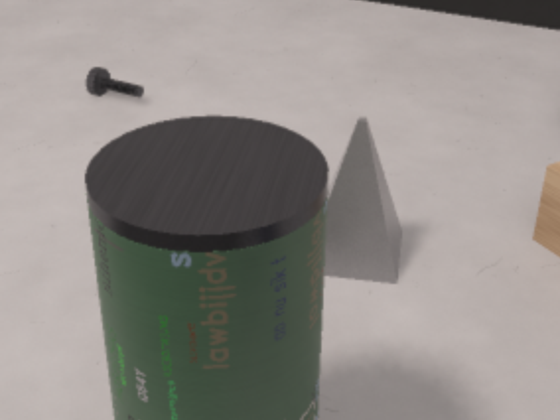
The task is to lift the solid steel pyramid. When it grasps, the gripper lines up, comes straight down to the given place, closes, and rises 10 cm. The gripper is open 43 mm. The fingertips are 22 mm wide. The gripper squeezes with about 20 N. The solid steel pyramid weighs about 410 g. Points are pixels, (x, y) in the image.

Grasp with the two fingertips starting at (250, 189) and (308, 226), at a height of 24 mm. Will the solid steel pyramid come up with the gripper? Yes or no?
No
